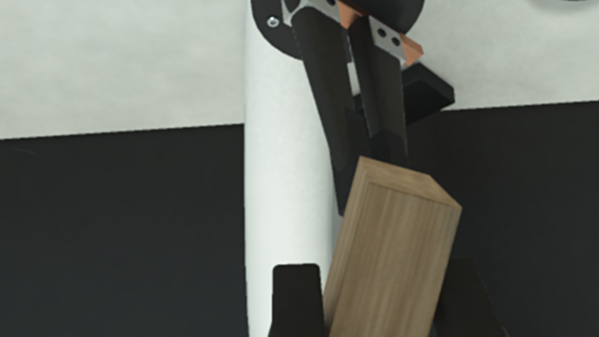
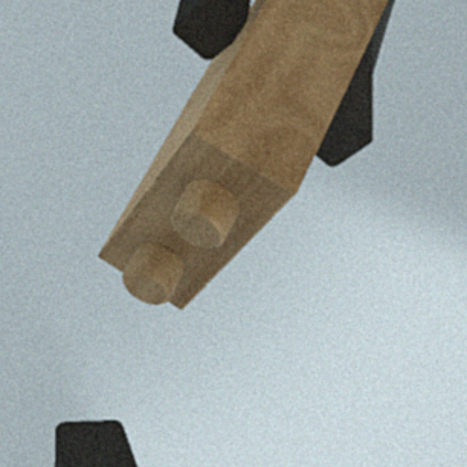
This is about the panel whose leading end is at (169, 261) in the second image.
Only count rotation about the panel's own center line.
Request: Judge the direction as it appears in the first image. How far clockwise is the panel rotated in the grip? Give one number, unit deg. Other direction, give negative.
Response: 17

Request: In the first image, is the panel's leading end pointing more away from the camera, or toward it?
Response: away
